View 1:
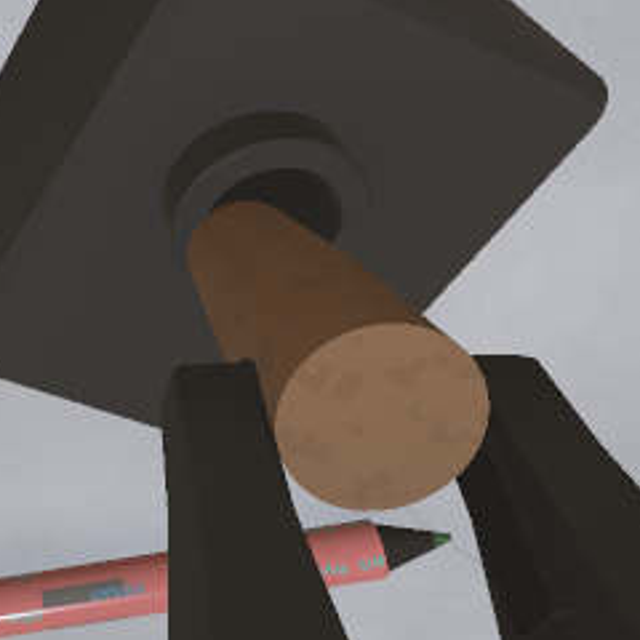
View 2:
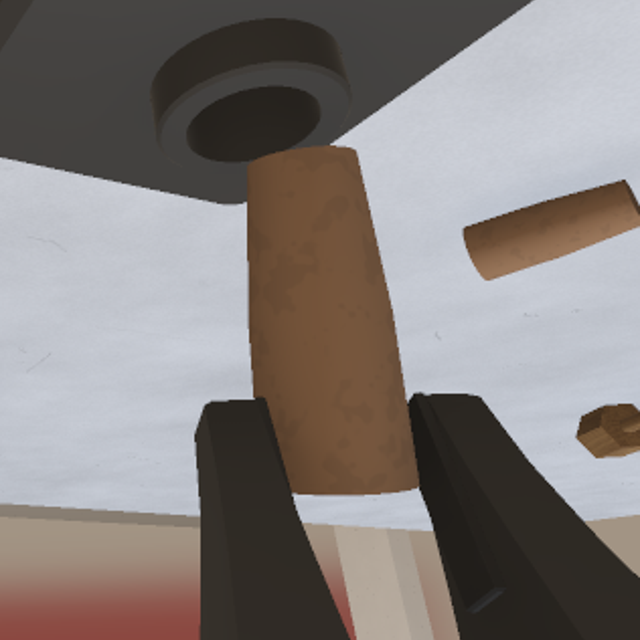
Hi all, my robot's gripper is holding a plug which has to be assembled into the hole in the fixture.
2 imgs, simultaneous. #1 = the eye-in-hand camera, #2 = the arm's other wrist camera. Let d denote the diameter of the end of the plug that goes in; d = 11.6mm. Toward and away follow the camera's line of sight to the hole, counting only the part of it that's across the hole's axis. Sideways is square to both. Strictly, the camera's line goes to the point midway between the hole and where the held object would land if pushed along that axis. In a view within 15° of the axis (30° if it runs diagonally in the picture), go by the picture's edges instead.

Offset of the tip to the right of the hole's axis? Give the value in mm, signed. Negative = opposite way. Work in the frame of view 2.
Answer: 3.4

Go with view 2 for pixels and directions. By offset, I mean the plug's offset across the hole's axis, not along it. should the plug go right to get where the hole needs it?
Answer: no

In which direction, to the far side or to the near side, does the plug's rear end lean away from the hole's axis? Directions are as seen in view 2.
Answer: far side

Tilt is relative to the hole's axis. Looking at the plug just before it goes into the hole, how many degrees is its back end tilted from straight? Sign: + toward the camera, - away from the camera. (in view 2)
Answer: -16°

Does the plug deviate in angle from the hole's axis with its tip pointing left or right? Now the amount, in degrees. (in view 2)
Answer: 6 deg right

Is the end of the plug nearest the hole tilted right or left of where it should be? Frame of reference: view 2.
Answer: right
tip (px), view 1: (242, 252)
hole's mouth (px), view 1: (272, 225)
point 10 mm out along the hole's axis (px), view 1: (310, 299)
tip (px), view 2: (300, 160)
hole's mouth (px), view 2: (252, 126)
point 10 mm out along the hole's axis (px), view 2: (272, 223)
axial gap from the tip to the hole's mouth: 3.8 mm
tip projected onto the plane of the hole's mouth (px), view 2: (292, 125)
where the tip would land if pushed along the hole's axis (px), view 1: (230, 226)

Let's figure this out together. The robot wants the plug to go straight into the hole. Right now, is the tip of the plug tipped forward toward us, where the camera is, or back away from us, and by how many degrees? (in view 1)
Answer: Back away from us, 16 degrees.
